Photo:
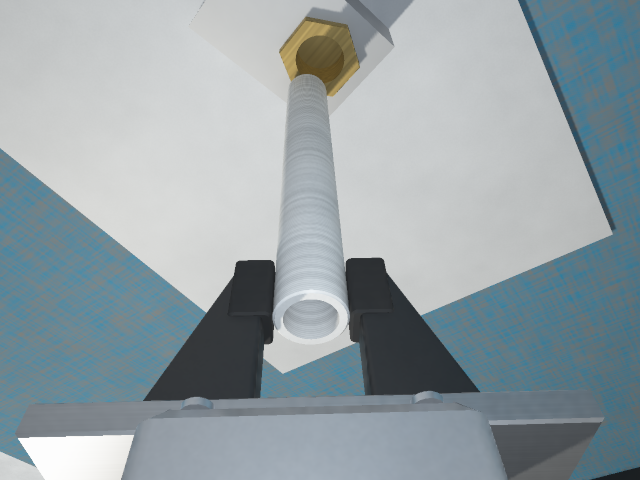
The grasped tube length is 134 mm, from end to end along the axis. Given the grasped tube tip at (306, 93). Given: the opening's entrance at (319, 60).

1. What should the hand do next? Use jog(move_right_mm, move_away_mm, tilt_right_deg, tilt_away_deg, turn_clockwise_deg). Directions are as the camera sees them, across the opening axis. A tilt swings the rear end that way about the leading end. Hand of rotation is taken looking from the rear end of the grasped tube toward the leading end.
jog(5.2, -13.2, -2, 3, 0)
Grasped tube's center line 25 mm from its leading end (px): (307, 116)
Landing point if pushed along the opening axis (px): (307, 89)
